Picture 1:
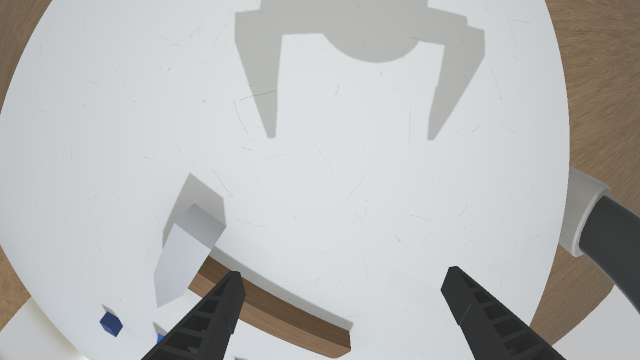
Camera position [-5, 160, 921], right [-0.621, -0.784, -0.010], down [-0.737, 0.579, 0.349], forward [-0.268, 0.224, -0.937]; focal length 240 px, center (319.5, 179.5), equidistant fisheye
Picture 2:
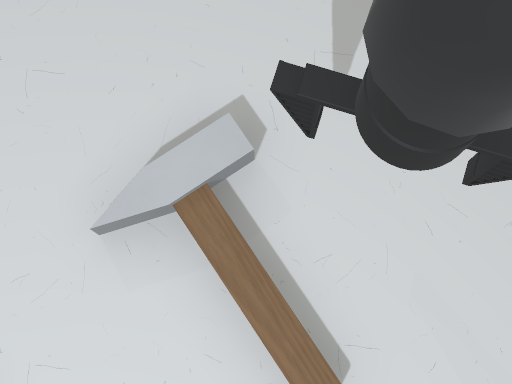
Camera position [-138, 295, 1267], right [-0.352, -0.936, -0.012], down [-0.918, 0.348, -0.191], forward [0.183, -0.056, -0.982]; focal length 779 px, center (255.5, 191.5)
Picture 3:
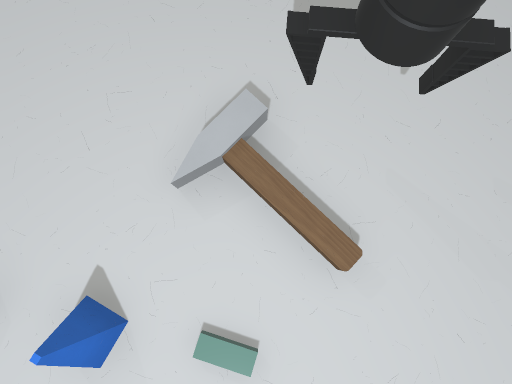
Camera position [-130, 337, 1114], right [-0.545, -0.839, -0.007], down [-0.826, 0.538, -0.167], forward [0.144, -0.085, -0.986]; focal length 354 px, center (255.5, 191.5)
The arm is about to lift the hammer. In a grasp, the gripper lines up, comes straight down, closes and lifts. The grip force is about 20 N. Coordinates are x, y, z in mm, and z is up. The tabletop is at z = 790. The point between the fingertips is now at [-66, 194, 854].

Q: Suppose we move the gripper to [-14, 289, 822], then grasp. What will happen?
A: The fingers miss it, and close on air.

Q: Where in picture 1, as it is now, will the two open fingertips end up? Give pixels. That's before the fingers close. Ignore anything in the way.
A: [124, 247] and [225, 263]

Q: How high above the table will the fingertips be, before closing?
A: 32 mm
